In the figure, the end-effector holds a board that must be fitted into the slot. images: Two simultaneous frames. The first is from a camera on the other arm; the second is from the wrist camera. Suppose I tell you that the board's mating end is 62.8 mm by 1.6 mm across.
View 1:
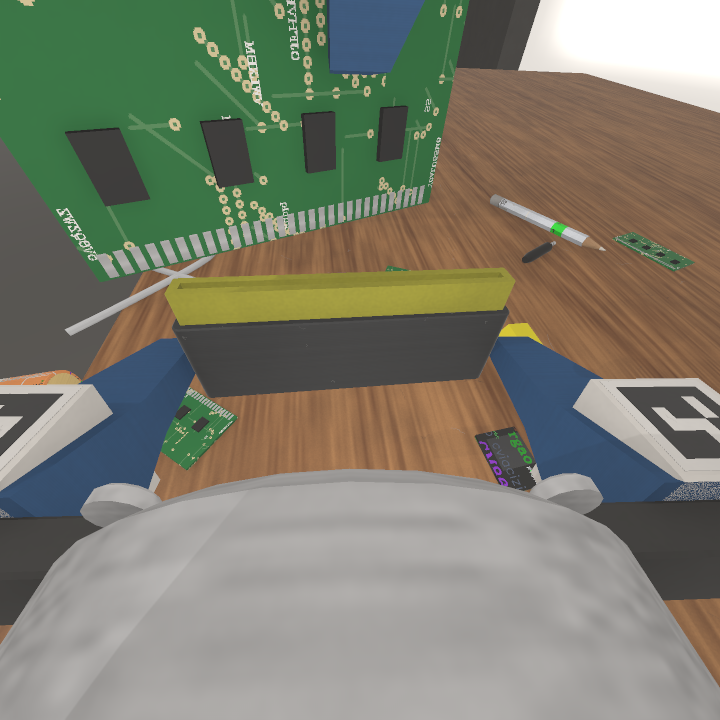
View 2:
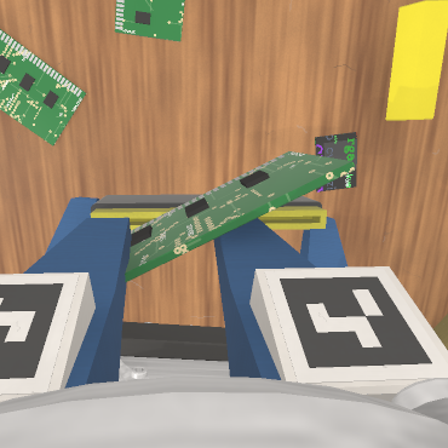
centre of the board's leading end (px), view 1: (298, 232)
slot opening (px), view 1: (349, 280)
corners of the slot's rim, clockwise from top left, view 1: (184, 282), (496, 272), (500, 277), (181, 288)
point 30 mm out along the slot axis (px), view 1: (351, 68)
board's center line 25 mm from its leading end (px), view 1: (277, 36)
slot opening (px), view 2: (210, 220)
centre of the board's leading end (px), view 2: (179, 209)
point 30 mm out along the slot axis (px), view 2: (225, 248)
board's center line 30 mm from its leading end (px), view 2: (183, 242)
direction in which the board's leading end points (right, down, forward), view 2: [-0.06, -0.28, 0.96]
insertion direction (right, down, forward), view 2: [-0.06, -0.24, 0.97]
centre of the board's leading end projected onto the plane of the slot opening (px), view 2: (178, 205)
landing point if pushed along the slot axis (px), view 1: (302, 269)

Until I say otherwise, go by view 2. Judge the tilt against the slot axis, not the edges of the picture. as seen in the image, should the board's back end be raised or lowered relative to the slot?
it should be raised.

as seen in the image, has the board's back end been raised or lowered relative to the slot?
it's been lowered.

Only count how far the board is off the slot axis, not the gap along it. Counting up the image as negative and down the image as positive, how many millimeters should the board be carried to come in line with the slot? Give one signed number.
+4.5 mm

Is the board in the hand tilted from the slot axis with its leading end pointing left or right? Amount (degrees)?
0 degrees

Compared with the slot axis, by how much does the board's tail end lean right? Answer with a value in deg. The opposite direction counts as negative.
0

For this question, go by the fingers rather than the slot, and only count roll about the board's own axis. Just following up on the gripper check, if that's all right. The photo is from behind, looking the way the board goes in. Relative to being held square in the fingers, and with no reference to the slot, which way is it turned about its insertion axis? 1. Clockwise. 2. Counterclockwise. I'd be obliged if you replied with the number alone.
2

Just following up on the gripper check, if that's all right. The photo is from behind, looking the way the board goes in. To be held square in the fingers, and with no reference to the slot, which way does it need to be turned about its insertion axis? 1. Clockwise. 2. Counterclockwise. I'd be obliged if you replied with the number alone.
1

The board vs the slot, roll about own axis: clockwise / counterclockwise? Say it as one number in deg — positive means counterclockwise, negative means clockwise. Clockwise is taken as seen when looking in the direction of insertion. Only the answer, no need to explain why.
26

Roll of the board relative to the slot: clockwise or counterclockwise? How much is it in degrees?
counterclockwise, 26 degrees

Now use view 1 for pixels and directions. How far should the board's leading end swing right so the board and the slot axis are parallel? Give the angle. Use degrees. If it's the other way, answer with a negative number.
0
